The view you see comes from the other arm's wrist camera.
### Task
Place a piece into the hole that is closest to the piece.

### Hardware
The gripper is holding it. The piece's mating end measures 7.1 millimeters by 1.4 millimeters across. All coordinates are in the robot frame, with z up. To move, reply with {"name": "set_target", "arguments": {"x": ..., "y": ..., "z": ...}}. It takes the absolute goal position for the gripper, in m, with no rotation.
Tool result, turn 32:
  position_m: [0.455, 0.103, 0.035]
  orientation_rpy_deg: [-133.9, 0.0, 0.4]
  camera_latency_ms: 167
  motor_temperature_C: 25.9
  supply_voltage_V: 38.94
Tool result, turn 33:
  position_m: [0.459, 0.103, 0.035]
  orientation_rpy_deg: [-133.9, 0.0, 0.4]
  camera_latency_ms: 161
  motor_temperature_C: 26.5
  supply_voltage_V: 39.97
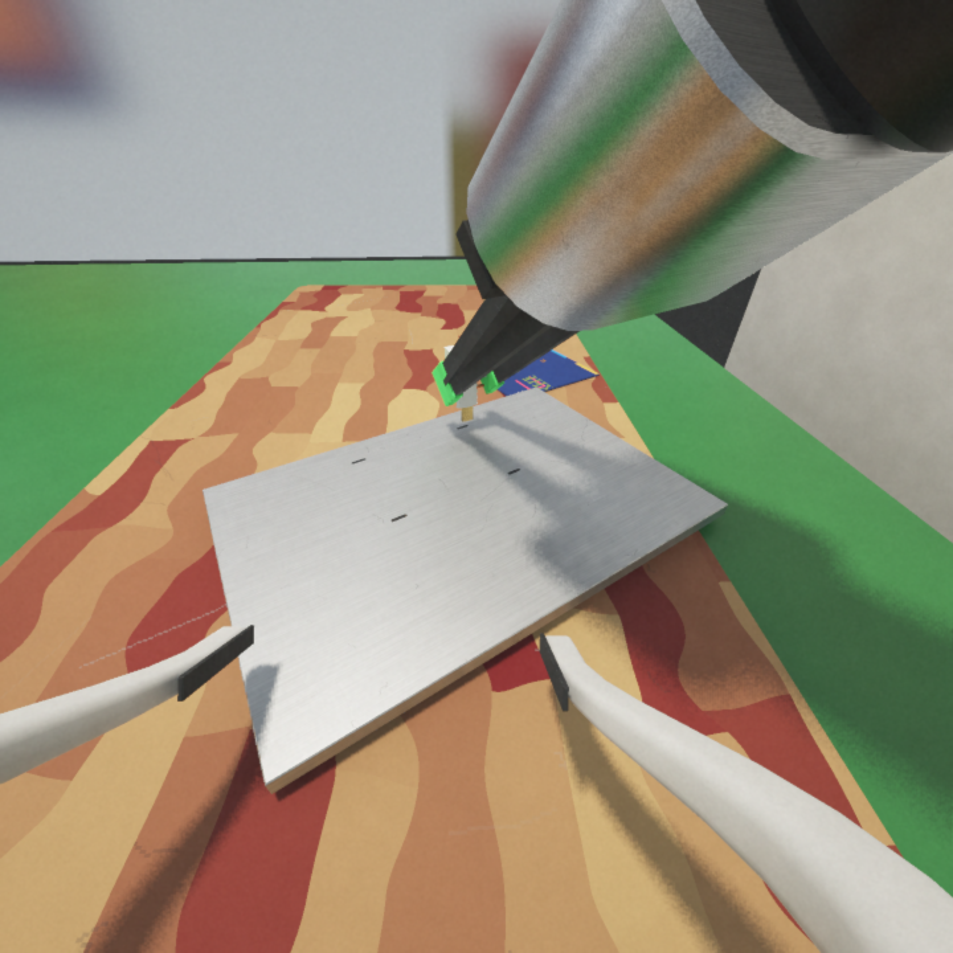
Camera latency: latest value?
161 ms
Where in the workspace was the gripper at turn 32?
[0.455, 0.103, 0.035]
